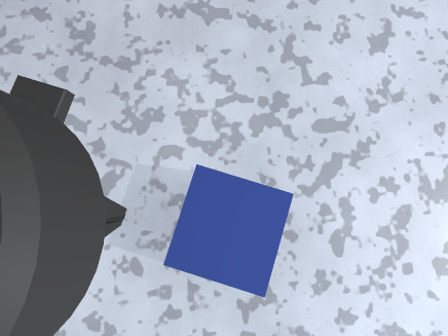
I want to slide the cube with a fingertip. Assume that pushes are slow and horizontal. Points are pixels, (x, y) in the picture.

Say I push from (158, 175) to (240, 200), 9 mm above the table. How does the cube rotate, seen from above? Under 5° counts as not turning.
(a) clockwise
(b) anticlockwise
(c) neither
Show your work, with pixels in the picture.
In the picture, it goes mostly right.
The center of mass is at (231, 225).
The push's line passes above the center of mass.
Pushing right, above the center of mass, turns it clockwise.
Answer: a
